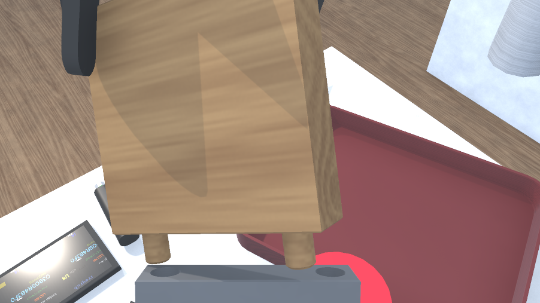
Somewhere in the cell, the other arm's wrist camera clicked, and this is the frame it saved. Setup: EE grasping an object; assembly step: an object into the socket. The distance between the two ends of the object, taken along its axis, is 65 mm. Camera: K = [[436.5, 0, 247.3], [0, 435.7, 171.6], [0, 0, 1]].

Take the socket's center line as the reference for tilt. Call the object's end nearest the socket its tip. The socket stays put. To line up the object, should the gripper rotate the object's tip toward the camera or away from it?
Rotate the tip 2° away from the camera.
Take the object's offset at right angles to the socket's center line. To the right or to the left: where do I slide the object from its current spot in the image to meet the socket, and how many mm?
To the right, 6 mm
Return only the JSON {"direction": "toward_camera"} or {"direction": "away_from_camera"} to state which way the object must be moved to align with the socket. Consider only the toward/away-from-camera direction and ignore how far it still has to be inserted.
{"direction": "away_from_camera"}
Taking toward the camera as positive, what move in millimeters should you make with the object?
-3 mm
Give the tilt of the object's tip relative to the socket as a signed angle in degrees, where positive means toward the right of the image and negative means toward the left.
+7°
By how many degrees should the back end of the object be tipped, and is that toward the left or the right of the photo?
7°, toward the right.
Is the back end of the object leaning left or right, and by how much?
Left, 7°
